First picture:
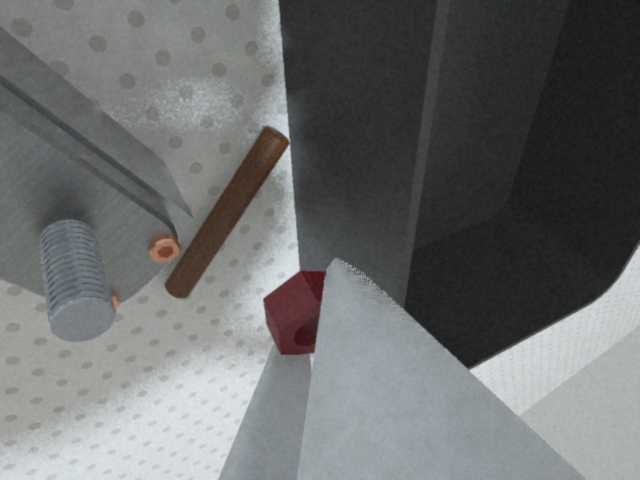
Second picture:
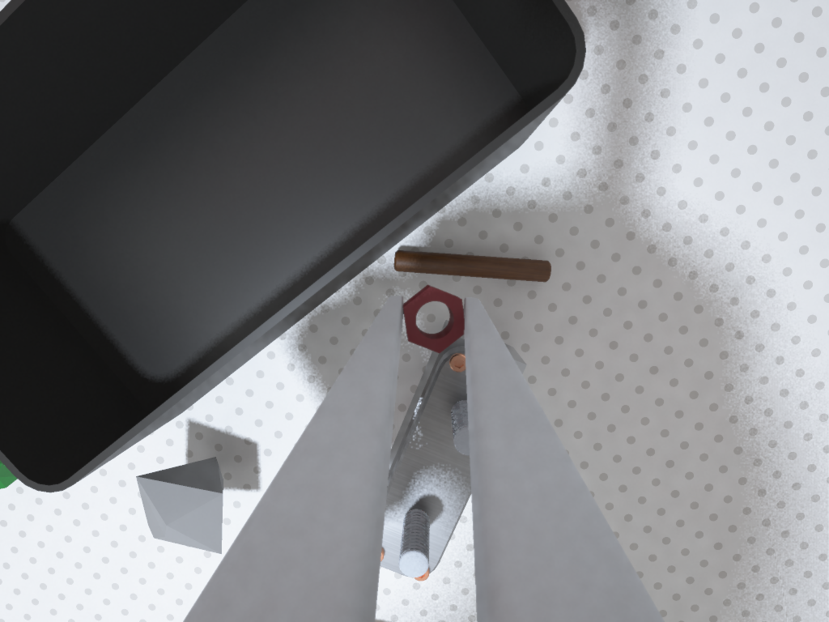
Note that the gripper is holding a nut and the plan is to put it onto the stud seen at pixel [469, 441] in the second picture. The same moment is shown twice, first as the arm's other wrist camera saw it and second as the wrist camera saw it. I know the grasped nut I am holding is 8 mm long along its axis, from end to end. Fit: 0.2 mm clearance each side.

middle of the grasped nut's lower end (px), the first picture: (300, 297)
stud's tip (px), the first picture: (83, 321)
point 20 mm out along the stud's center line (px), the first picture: (104, 427)
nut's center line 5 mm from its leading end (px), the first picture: (310, 315)
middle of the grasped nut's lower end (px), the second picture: (432, 316)
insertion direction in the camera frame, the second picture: [0.05, -0.15, 0.99]
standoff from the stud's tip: 1.0 mm
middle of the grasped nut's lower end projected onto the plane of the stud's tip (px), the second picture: (432, 315)
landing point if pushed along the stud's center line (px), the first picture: (298, 293)
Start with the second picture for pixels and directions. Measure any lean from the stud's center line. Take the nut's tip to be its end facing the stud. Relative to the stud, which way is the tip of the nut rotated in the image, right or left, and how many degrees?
Left, 6 degrees
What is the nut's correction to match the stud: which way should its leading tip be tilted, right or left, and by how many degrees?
Right, 6 degrees
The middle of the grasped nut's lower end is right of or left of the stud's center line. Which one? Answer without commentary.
left
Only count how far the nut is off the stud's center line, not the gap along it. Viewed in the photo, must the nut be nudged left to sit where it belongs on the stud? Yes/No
No
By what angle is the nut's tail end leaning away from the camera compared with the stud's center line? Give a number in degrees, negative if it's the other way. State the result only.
-1
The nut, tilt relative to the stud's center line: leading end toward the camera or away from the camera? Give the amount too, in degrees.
away, 1 degree
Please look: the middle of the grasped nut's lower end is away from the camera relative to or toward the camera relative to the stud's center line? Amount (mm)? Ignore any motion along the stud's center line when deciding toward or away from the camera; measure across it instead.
toward, 39.7 mm
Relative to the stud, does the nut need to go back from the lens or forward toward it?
Back from the lens, 39.7 mm.
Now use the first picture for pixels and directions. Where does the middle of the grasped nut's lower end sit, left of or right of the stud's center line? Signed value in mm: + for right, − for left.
36.4
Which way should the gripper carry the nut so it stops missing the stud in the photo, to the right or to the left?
It should carry it to the left.
